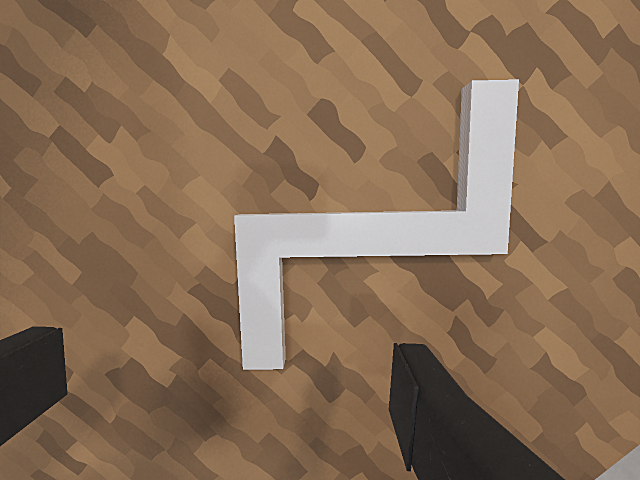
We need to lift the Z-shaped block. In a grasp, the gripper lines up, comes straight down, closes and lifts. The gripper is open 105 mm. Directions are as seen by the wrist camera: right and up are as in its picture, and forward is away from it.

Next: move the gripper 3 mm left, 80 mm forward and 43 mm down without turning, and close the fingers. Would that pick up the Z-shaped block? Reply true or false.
false
